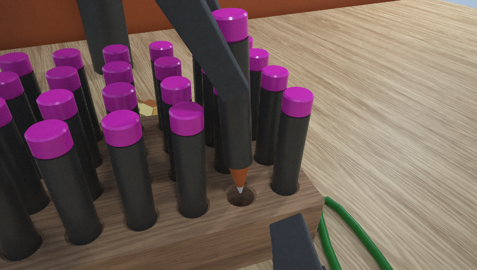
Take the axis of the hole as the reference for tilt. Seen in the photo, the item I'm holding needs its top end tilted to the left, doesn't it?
No
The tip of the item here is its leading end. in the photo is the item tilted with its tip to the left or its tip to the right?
right
